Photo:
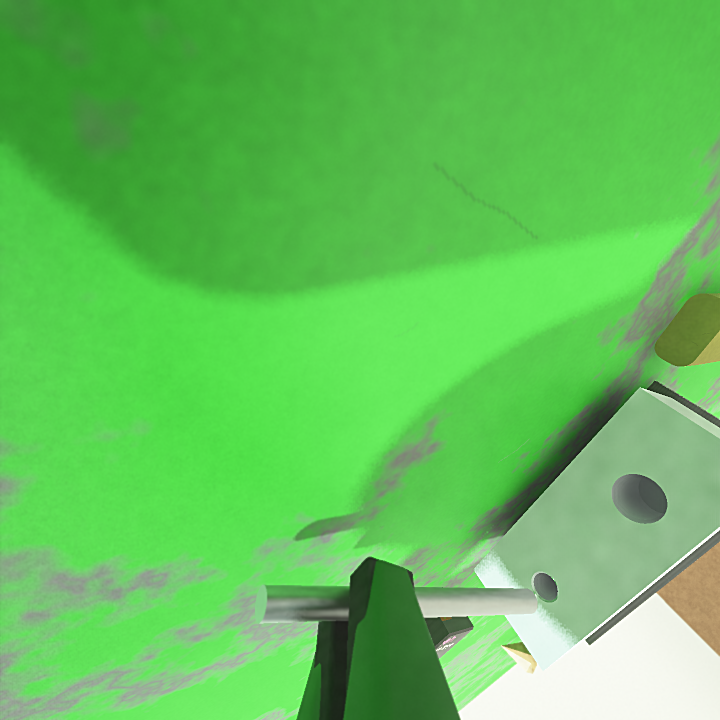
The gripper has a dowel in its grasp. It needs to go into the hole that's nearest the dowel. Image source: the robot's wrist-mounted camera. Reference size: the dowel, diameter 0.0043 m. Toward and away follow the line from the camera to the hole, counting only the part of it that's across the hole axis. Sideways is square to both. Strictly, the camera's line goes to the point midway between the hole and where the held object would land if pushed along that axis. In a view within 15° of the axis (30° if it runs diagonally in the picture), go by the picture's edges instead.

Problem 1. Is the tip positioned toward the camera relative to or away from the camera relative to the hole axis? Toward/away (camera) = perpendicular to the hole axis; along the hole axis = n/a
toward
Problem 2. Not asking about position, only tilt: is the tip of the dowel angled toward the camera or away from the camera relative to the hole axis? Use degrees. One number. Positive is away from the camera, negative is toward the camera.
-1
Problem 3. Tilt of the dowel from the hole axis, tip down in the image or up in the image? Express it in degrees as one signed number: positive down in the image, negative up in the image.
13
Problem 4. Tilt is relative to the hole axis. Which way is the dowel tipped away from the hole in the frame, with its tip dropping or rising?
dropping
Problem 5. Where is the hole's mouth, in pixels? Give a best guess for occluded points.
(544, 586)
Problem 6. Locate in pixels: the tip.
(527, 601)
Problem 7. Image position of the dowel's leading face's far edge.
(520, 604)
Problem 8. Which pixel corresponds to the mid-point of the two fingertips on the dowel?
(364, 590)
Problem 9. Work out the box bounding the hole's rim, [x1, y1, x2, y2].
[532, 573, 557, 600]
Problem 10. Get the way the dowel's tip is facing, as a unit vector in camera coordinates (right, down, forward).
[0.84, 0.29, 0.46]
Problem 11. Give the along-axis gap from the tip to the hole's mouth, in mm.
11 mm
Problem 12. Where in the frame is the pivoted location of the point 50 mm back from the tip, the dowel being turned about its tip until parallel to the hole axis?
(312, 706)
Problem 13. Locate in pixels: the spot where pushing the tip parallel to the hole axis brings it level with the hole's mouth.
(553, 588)
